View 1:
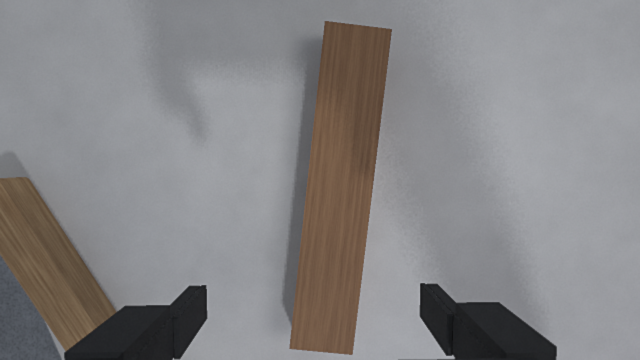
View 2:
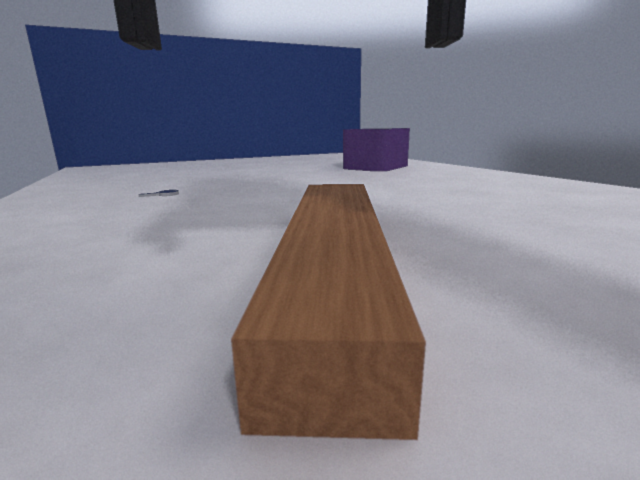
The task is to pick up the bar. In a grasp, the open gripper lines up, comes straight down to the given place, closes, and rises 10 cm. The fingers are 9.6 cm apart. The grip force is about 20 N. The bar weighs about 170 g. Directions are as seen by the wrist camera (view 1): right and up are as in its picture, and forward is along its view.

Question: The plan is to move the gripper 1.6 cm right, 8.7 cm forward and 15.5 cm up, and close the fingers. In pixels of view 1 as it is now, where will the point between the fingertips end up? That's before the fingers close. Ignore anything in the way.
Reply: [337, 41]

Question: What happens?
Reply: It's held firmly, and lifts cleanly.

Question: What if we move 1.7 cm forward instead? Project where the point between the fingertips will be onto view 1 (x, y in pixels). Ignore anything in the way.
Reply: [314, 287]

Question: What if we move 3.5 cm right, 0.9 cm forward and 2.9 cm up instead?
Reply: [386, 232]

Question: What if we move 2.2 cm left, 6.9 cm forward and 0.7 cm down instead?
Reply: [282, 271]

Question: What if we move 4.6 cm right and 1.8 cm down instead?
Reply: [416, 340]
